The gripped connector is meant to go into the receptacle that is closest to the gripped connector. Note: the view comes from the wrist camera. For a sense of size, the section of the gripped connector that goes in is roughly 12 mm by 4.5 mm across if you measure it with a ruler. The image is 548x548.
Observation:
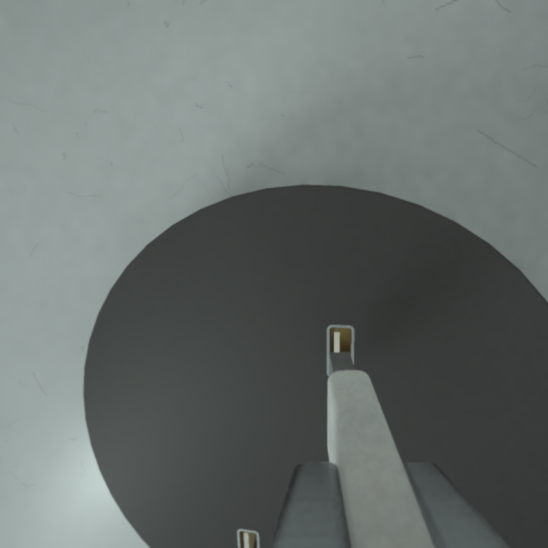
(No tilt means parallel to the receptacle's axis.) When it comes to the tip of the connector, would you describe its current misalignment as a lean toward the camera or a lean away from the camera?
Toward
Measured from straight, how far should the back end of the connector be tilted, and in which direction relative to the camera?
4°, toward the camera
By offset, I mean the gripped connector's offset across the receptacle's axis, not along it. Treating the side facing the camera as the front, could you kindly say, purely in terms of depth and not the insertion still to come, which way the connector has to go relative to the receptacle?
Toward the front
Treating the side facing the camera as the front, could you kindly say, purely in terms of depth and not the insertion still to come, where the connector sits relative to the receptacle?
Behind it
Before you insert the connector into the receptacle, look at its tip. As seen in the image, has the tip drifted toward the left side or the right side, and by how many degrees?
The left side, 9 degrees
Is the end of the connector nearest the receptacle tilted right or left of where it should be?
left
